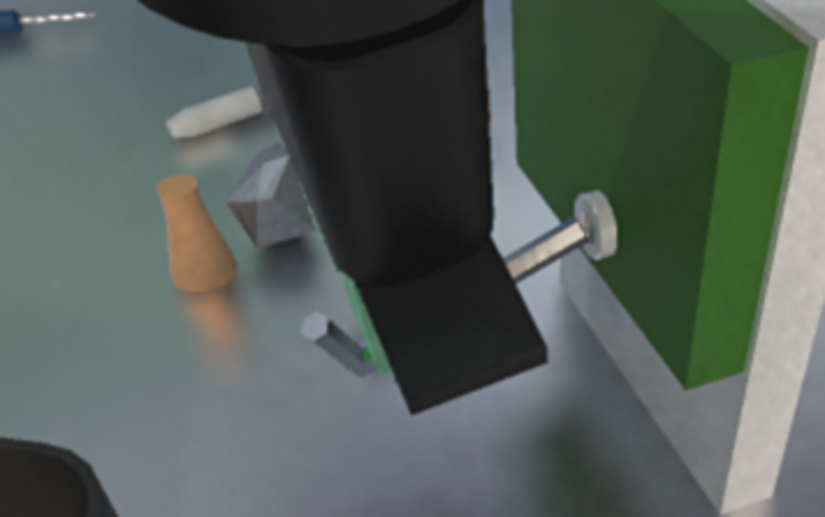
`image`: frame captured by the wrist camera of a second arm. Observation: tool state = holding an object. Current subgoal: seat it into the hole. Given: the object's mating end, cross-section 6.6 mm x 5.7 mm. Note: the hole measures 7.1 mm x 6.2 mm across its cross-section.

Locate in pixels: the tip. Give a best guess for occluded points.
(582, 228)
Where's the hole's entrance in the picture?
(587, 227)
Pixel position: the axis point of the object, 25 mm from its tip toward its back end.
(486, 284)
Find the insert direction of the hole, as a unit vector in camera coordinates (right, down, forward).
[0.92, -0.29, 0.24]
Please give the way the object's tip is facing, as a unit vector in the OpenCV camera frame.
[0.87, -0.49, -0.10]
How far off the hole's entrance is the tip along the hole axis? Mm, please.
1 mm
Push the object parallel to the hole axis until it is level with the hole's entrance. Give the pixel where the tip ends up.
(587, 227)
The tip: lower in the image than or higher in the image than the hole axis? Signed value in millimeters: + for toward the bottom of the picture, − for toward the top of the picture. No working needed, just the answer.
0
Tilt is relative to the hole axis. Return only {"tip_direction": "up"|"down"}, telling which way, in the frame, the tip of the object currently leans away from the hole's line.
{"tip_direction": "up"}
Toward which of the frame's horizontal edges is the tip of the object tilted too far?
Toward the top edge
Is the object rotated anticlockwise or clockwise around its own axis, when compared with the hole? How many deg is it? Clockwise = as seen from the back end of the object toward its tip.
Unclear from this view: probably between 31° clockwise and 6° anticlockwise. A closer look or another angle would help.
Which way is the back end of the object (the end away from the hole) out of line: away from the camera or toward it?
Away from the camera
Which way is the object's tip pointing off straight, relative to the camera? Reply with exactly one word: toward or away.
toward
